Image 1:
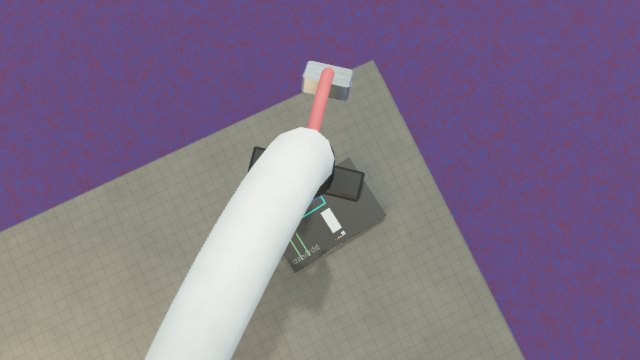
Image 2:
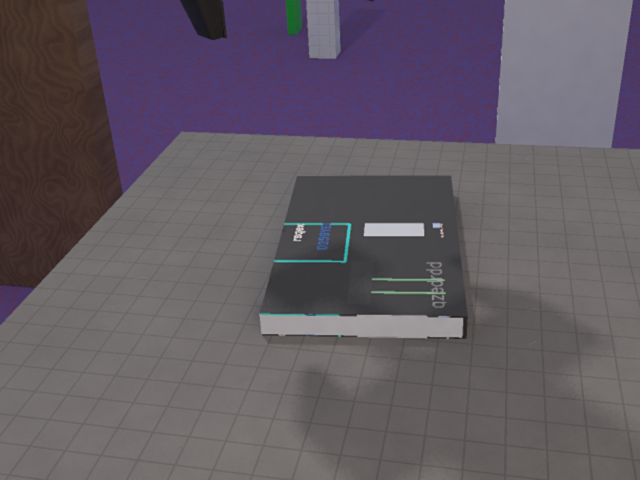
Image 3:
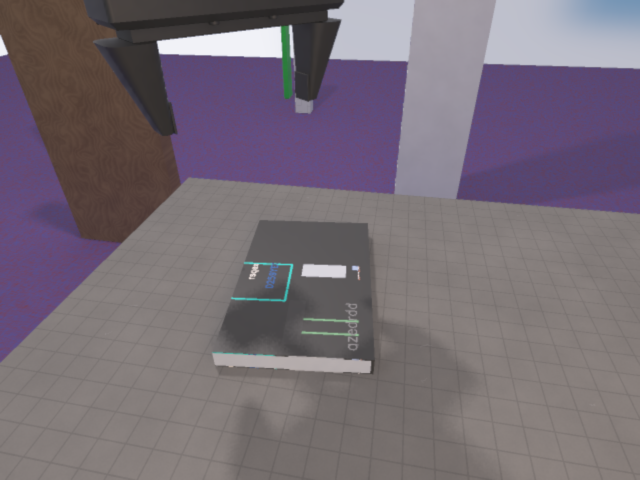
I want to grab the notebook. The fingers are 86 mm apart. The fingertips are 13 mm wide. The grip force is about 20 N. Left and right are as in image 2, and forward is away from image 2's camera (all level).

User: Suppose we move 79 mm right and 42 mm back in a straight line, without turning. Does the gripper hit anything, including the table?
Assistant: No.
